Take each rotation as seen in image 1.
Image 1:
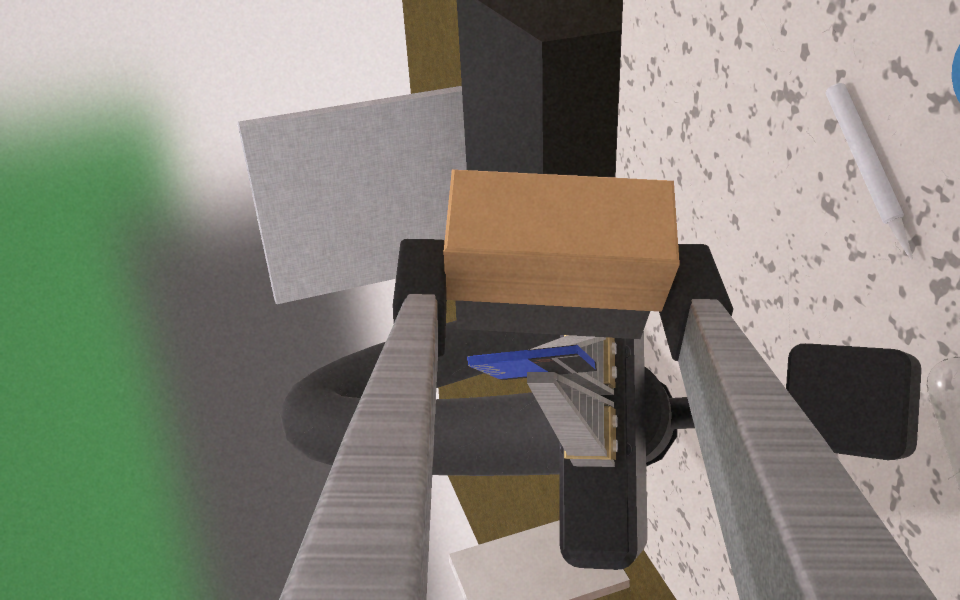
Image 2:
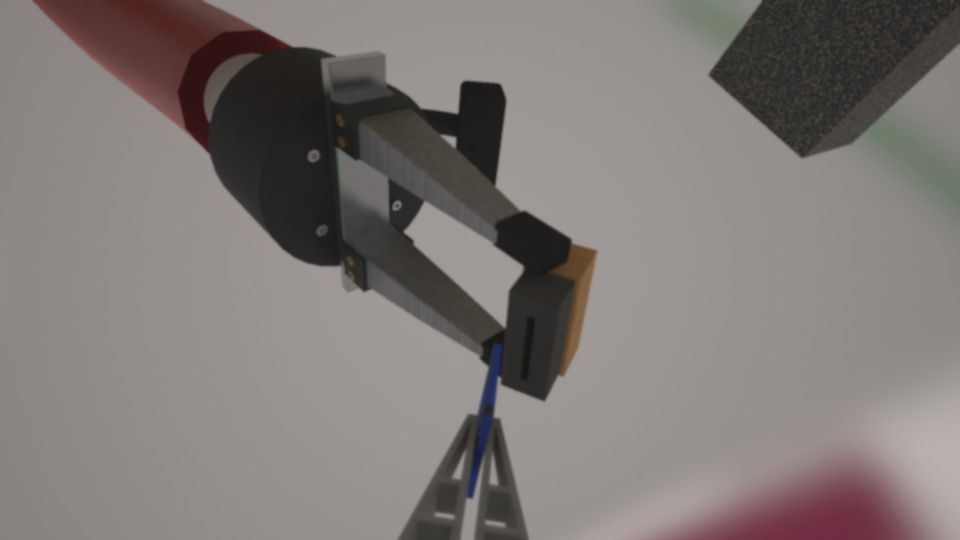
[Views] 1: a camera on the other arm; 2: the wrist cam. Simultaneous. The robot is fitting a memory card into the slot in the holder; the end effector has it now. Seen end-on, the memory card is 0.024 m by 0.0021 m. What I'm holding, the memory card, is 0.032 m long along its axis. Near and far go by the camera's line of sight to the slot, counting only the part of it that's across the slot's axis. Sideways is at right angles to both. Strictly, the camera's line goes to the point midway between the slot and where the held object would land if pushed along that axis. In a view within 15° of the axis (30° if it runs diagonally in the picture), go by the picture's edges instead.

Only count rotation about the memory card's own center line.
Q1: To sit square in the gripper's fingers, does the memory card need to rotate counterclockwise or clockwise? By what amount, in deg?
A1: Clockwise, 5°
